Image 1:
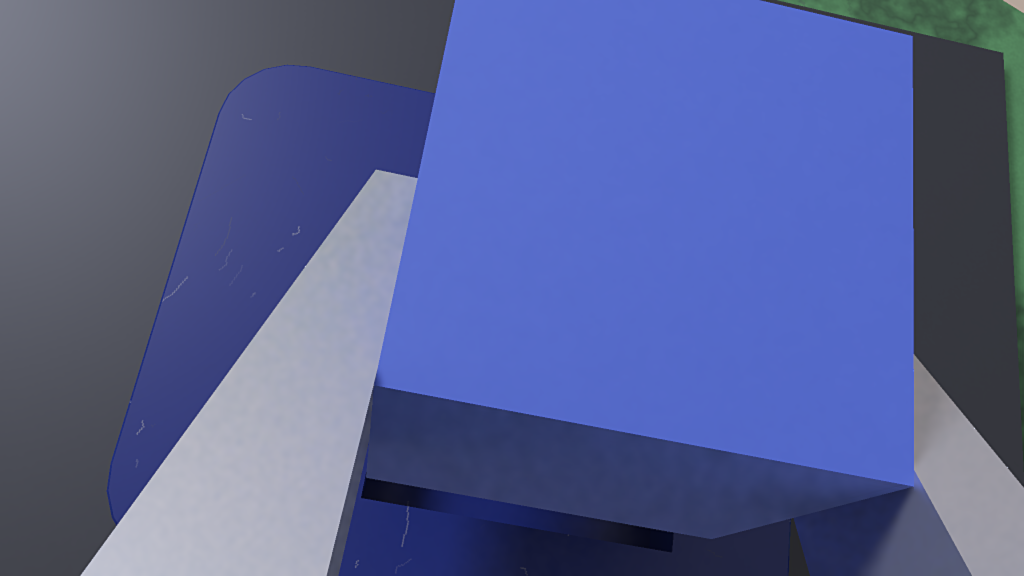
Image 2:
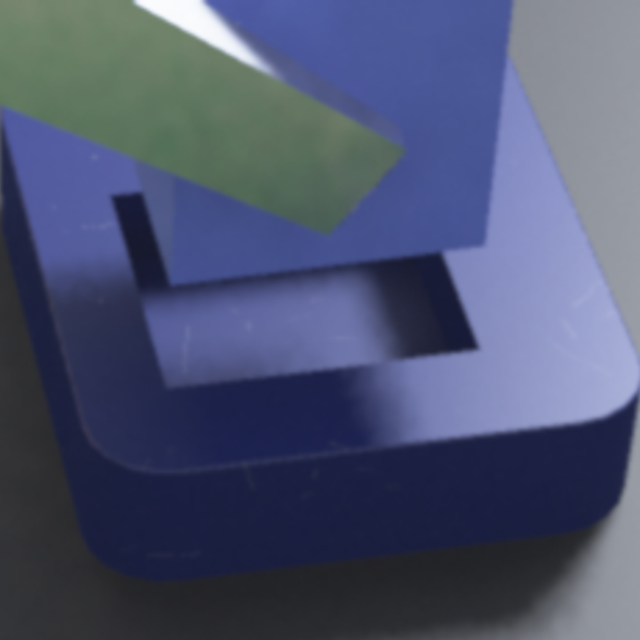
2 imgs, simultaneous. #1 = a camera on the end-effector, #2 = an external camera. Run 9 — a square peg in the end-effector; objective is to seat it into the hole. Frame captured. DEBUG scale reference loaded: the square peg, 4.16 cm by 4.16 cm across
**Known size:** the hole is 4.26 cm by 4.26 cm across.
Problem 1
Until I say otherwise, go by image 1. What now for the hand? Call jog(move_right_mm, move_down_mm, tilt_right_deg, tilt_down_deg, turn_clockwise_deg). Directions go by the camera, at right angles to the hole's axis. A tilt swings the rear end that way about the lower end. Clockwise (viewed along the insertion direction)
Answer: jog(0.1, -0.4, 0, 0, 0)
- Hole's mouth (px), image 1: [540, 373]
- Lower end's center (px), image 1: [564, 341]
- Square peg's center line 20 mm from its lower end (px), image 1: [604, 287]
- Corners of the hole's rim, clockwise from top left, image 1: [420, 210], [696, 266], [672, 552], [360, 498]
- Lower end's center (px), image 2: [294, 169]
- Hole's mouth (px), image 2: [290, 270]
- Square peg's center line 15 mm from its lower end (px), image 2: [300, 75]
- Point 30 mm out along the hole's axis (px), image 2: [303, 88]
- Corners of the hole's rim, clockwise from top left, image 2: [109, 195], [407, 159], [480, 350], [166, 388]
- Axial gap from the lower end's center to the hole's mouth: 17.0 mm
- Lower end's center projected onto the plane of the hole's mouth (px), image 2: [287, 271]
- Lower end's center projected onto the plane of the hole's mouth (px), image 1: [540, 376]
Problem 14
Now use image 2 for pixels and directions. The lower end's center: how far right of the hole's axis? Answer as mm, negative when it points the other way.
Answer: -0.4
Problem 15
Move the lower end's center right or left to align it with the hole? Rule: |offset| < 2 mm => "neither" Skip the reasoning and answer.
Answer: neither
